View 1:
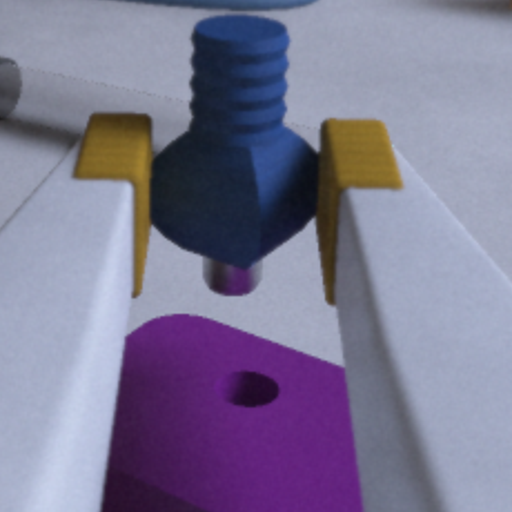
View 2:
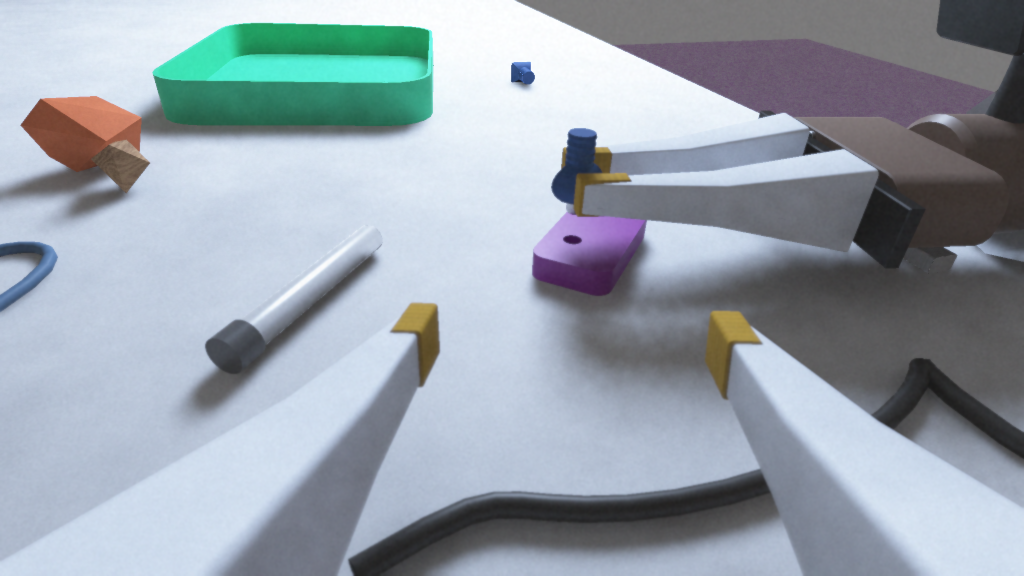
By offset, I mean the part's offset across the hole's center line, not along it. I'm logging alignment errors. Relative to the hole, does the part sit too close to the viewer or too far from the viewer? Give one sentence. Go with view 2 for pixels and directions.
It sits too close to the viewer.
